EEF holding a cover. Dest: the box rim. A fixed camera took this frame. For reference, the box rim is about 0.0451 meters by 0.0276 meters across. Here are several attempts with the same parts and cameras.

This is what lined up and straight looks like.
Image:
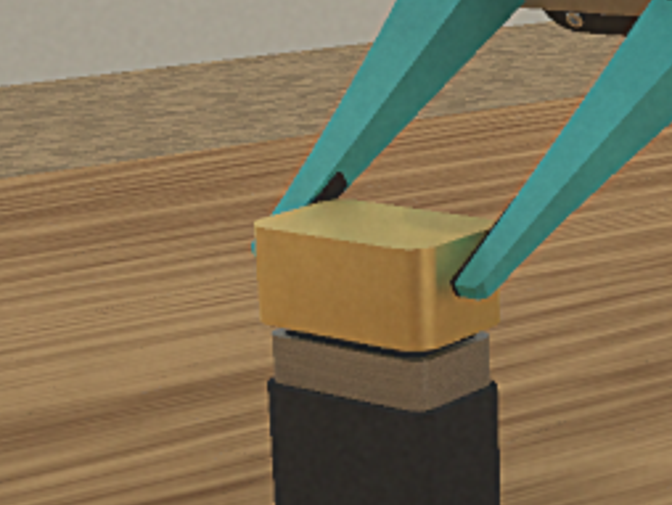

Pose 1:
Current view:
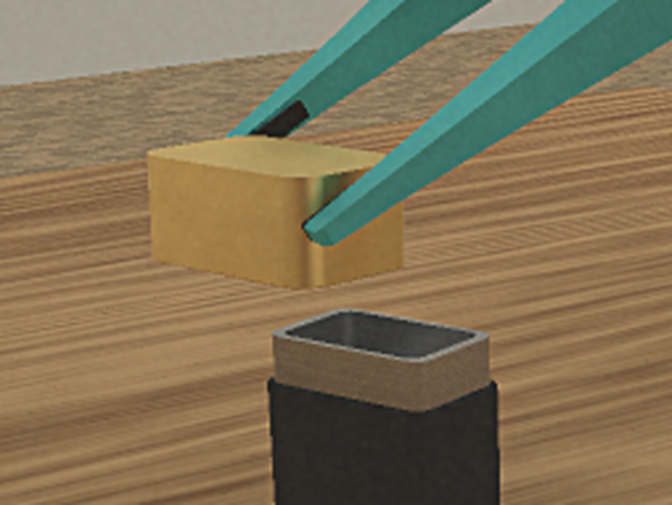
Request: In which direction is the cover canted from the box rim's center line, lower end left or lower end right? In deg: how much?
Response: 1° left

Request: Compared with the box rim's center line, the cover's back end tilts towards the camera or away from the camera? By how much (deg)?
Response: 2° away
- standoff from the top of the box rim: 23.4 mm

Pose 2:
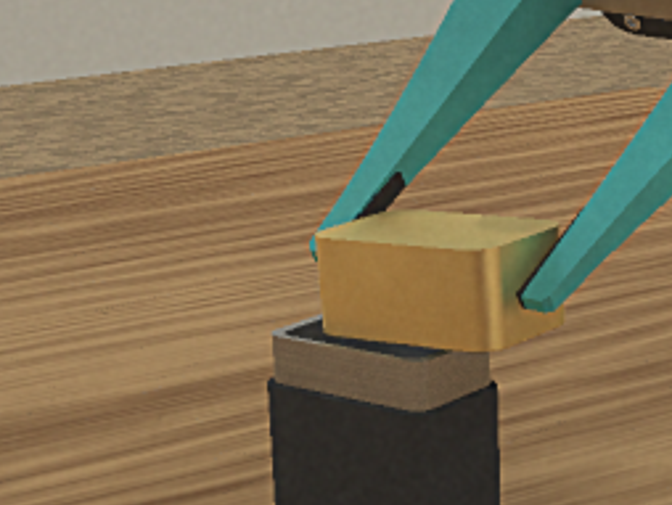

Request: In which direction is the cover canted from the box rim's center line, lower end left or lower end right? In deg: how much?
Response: 2° right

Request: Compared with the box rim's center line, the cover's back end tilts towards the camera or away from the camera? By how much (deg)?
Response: 2° away
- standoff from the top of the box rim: 1.5 mm

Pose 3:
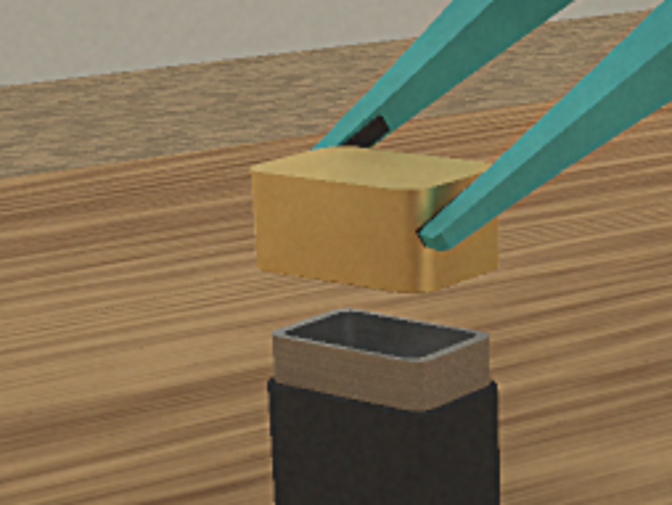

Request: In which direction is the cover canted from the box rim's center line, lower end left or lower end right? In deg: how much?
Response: 0°

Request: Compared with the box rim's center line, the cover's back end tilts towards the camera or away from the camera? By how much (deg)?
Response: 0°
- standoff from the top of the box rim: 15.6 mm

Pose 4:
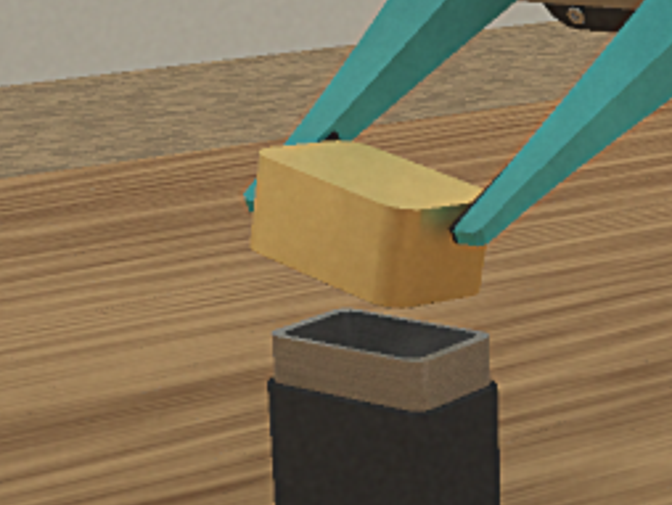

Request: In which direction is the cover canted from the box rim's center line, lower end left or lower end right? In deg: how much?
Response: 9° left

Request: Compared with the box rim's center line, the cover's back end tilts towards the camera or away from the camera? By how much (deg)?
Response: 3° towards
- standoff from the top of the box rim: 12.6 mm

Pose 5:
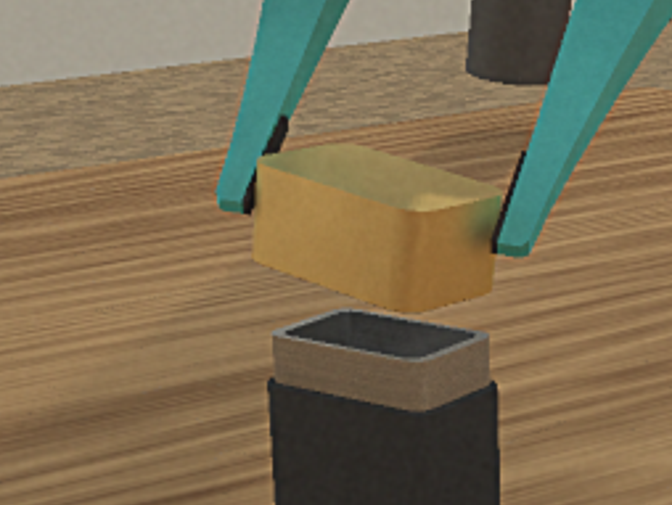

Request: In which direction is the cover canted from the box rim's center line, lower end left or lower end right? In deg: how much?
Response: 7° left

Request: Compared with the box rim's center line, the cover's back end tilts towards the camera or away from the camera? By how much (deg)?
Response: 3° towards
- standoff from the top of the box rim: 14.5 mm

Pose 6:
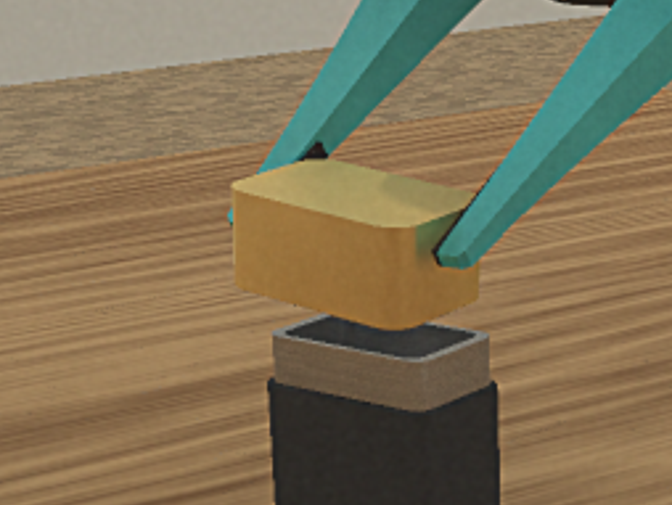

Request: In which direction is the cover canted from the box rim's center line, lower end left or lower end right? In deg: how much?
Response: 3° left

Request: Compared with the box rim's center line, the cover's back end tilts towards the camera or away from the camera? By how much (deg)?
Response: 4° towards
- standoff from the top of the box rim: 11.9 mm

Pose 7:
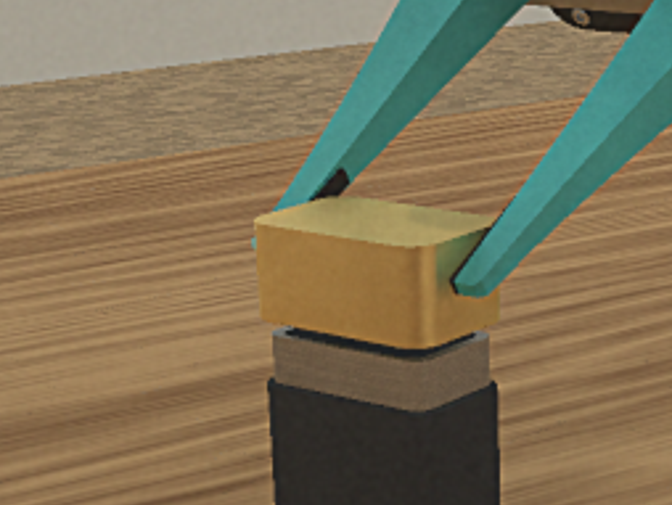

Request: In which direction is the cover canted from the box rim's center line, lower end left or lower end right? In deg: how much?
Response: 0°

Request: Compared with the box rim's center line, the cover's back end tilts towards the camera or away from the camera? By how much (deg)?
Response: 0°
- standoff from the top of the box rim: 3.7 mm
